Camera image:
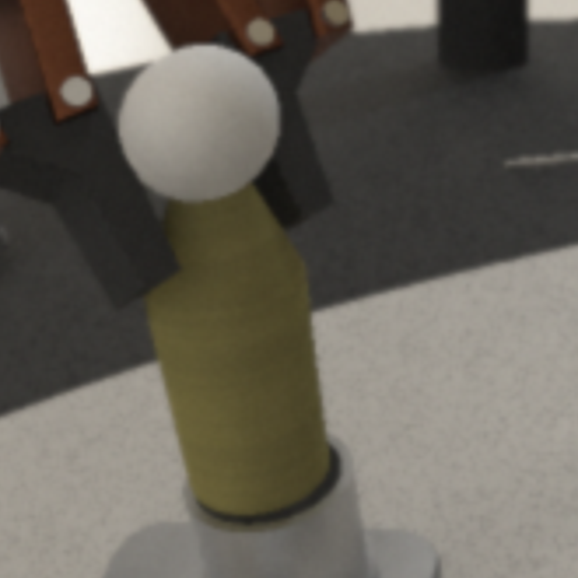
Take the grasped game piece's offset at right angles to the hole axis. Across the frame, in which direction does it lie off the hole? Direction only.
left

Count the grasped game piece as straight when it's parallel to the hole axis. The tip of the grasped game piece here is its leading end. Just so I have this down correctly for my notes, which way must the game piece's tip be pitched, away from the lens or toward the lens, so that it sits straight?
Toward

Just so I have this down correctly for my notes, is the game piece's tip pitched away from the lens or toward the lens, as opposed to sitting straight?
Away

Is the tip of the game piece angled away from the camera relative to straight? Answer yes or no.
yes
